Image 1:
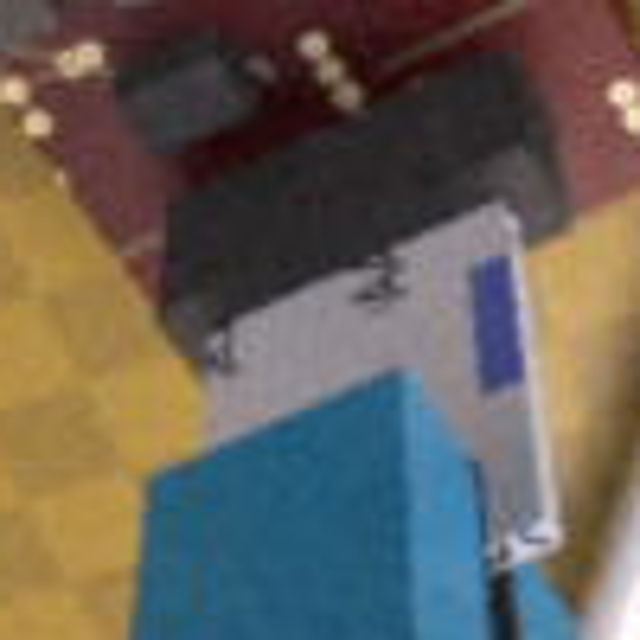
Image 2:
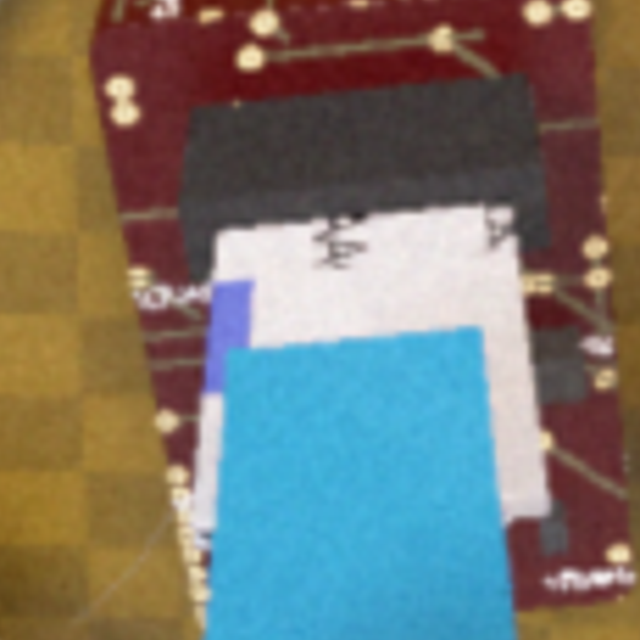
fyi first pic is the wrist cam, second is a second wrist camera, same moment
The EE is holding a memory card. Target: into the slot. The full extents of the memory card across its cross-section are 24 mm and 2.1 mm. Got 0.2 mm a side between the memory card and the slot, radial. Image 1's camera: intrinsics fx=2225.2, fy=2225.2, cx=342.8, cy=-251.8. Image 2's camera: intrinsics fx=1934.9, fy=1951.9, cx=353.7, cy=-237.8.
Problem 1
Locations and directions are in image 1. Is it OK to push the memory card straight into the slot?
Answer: Yes. It's lined up and straight, so push it straight in.
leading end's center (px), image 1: (361, 275)
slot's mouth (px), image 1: (361, 273)
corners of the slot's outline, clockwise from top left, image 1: (206, 329), (504, 192), (519, 217), (223, 352)
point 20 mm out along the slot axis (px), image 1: (365, 467)
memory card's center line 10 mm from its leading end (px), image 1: (363, 366)
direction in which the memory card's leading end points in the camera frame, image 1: [-0.01, -0.40, 0.92]
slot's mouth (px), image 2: (365, 225)
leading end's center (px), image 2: (364, 227)
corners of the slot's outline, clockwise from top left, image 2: (217, 228), (510, 199), (513, 223), (221, 252)
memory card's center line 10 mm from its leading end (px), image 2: (366, 306)
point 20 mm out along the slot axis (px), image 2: (368, 395)
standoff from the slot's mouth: 0.2 mm
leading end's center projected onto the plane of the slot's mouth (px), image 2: (364, 225)
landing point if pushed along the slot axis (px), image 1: (361, 273)
